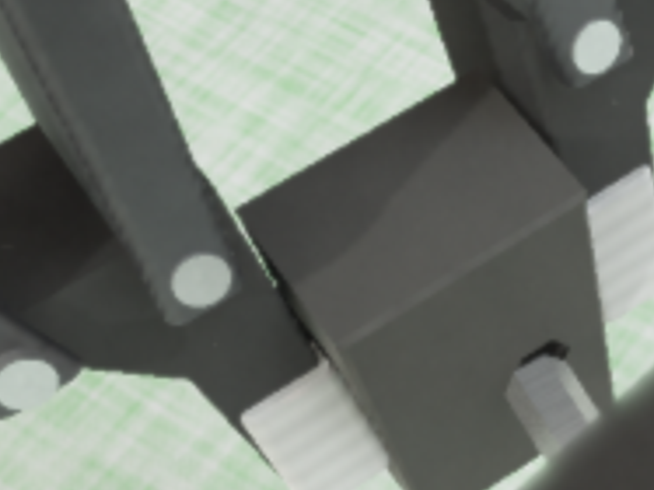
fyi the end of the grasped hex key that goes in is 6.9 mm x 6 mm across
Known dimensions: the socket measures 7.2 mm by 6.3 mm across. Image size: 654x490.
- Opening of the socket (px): (540, 365)
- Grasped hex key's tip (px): (533, 374)
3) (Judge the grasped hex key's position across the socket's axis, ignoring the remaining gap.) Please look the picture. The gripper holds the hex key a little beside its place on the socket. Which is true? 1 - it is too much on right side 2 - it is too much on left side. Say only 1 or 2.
2
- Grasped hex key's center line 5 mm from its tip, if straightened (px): (561, 410)
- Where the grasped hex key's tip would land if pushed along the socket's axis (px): (530, 371)
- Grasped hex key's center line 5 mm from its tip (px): (557, 413)
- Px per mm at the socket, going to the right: 10.0
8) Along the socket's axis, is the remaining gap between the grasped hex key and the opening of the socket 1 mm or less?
Yes
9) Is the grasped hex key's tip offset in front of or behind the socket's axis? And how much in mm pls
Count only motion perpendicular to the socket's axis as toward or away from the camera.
In front, 0.3 mm
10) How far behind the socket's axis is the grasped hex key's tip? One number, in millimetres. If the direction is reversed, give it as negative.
-0.3
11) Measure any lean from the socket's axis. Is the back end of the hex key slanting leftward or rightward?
It slants leftward.
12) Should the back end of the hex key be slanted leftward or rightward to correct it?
It should be slanted rightward.
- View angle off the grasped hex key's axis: 61°
